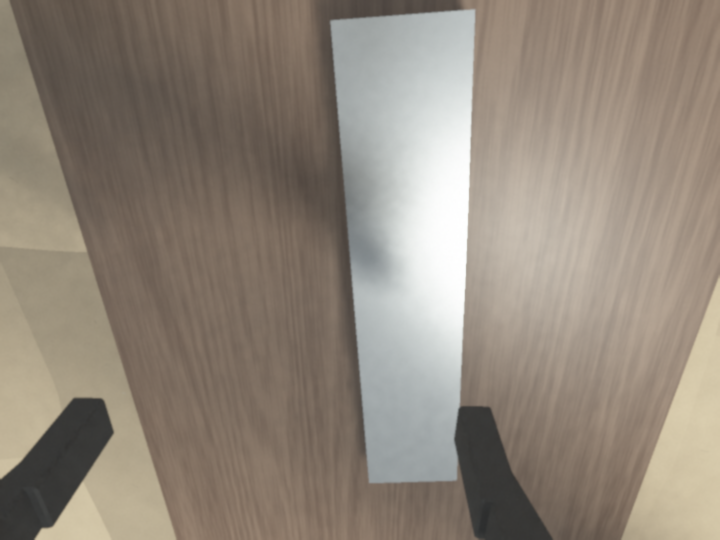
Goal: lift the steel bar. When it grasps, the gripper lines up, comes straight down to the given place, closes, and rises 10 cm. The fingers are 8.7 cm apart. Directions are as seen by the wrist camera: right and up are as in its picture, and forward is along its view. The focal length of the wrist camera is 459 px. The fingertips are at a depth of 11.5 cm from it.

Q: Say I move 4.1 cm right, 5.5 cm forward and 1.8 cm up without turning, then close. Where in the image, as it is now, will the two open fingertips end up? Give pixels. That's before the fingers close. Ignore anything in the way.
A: [300, 321] and [535, 326]

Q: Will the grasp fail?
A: No

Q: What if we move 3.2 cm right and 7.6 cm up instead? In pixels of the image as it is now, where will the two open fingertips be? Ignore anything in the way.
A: [235, 115] and [582, 120]

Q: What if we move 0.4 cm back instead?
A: [100, 421] and [459, 429]

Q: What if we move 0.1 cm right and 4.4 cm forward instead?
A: [180, 375] and [430, 380]
